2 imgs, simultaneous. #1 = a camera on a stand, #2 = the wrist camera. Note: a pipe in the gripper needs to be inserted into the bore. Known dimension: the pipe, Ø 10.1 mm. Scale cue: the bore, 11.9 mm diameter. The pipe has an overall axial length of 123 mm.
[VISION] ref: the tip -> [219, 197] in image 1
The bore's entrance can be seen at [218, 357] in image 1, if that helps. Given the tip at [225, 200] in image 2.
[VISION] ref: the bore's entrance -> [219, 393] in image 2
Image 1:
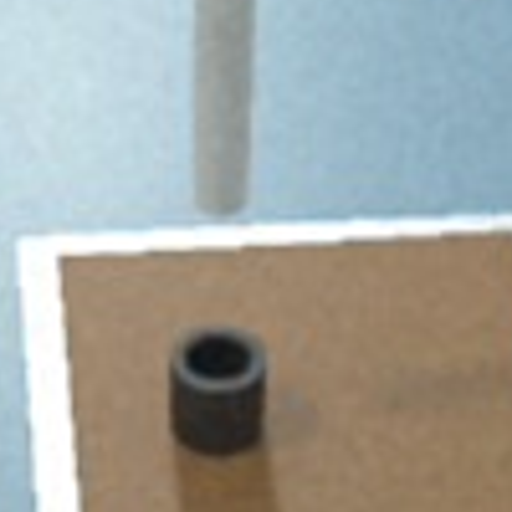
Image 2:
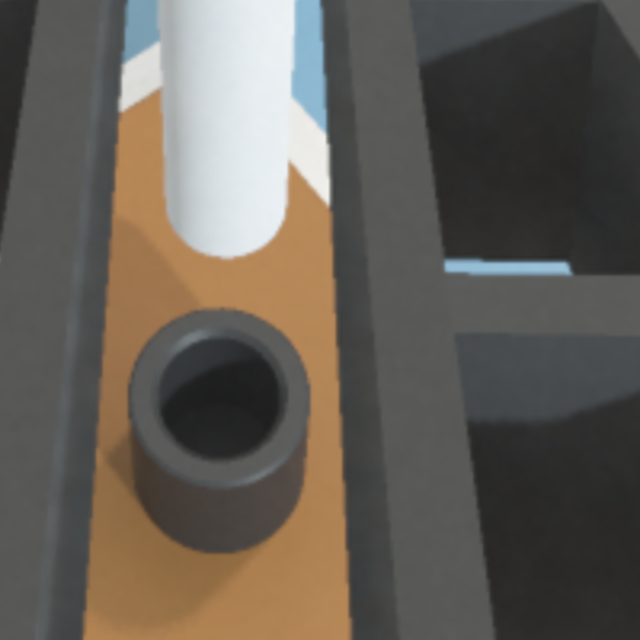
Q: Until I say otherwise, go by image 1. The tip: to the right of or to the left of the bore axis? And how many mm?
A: 0 mm
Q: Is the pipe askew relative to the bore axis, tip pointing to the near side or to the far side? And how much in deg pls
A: 0 deg
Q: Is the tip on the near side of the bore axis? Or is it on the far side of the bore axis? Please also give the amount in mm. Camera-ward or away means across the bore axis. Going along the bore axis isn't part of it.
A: 0 mm
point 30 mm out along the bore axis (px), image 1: [221, 230]
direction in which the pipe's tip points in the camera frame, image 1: [0.00, 0.62, 0.79]
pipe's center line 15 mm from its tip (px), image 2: [226, 106]
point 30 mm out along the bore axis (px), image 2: [220, 243]
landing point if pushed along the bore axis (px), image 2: [223, 391]
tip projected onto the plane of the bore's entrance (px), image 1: [216, 356]
